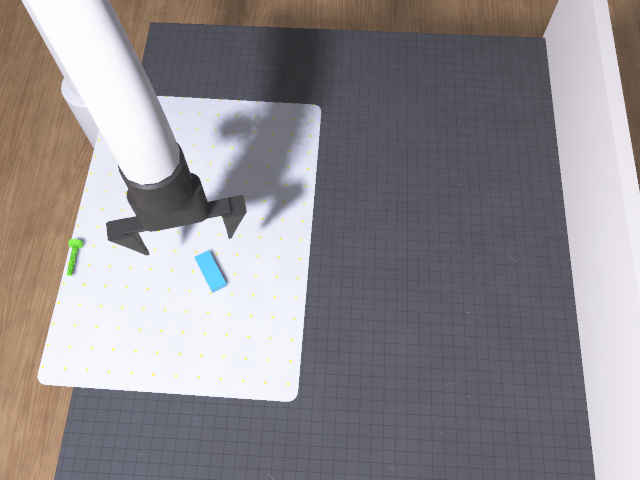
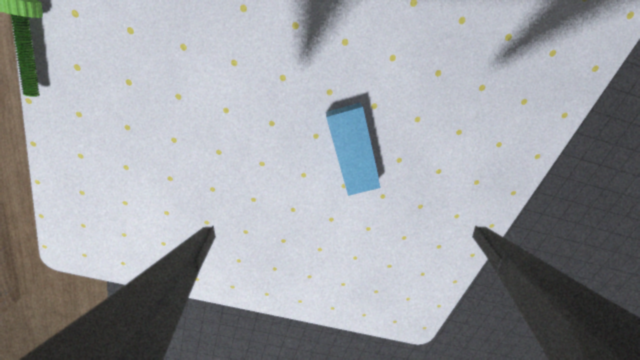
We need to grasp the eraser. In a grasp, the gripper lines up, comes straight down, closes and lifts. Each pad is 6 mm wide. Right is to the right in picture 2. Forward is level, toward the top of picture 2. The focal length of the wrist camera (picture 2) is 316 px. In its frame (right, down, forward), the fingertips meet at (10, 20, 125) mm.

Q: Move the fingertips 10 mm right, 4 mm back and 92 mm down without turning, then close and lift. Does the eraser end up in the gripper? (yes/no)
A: yes

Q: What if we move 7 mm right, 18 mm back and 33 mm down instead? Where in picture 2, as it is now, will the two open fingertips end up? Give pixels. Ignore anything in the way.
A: (252, 223) and (451, 222)

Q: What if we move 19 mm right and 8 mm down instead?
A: (266, 220) and (511, 220)

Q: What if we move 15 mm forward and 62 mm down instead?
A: (244, 142) and (430, 142)

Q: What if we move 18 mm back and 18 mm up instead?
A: (207, 301) and (484, 301)

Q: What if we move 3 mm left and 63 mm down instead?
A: (242, 166) and (420, 166)

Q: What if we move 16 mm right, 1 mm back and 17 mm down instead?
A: (262, 210) and (492, 210)

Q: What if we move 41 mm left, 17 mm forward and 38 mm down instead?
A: (146, 155) and (359, 155)
